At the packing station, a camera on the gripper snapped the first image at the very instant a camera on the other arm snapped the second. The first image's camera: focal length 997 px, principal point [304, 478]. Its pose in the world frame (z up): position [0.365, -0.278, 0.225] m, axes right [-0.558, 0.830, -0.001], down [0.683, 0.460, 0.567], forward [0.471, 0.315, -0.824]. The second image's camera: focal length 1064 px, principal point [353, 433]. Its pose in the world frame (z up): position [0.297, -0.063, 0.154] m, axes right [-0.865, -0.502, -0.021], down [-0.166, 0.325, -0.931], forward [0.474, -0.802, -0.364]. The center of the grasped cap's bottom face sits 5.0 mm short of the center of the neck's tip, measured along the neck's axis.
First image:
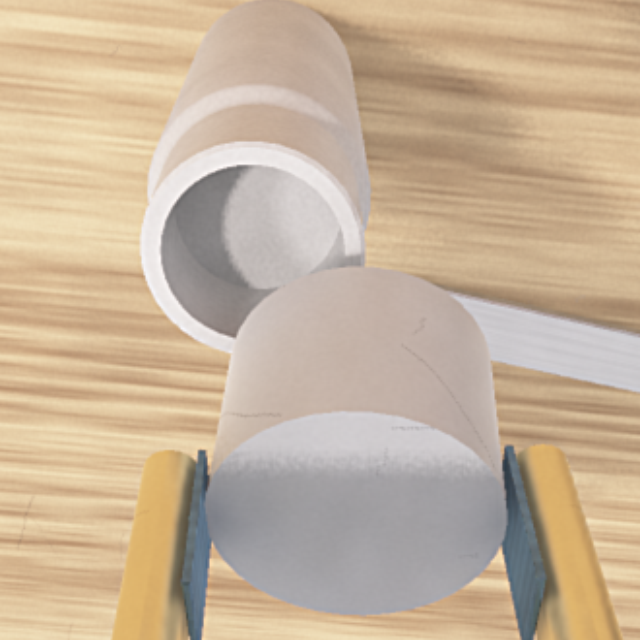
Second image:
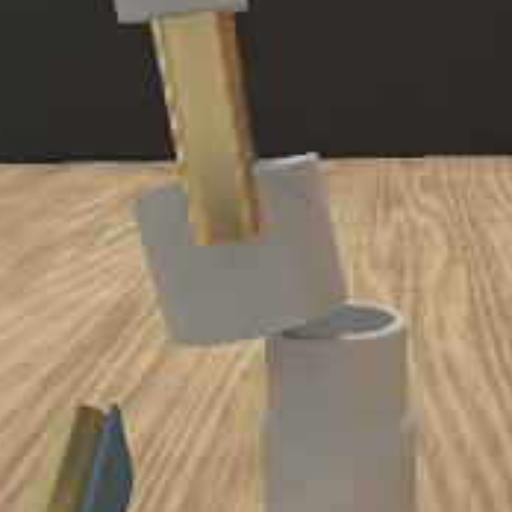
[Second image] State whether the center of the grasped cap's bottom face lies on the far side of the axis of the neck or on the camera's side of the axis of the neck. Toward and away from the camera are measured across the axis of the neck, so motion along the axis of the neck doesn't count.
camera's side
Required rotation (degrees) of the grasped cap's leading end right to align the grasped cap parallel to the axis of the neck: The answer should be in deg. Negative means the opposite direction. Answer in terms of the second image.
-11
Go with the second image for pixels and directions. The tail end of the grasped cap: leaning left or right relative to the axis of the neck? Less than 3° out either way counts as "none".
left
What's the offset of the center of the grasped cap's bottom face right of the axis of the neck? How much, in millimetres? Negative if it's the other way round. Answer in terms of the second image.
-15.8
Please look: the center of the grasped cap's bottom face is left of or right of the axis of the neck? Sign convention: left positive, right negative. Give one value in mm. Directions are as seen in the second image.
+15.8
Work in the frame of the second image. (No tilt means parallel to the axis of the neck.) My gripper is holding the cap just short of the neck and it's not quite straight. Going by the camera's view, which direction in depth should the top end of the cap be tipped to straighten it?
Toward the camera
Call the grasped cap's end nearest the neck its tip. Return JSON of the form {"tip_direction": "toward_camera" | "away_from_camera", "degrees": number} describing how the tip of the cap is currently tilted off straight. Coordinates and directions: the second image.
{"tip_direction": "toward_camera", "degrees": 3}
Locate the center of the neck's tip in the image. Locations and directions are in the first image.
[252, 257]
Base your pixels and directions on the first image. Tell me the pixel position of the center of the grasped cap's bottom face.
[359, 375]
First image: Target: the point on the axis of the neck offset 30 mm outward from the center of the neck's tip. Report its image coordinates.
[241, 357]
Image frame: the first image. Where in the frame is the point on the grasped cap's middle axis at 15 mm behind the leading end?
[357, 447]
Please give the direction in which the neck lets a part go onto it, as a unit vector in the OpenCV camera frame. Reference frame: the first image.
[0.00, -0.57, 0.82]
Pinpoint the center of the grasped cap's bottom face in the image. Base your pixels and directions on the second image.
[259, 318]
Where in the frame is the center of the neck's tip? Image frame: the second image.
[335, 319]
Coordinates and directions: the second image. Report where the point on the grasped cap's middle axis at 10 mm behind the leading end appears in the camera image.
[247, 269]
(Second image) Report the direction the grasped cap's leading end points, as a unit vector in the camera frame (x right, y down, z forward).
[0.22, 0.93, 0.31]
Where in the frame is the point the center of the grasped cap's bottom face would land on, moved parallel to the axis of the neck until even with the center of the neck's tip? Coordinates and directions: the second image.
[260, 341]
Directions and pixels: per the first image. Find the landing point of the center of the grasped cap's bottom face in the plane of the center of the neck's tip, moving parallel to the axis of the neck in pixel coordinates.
[358, 359]
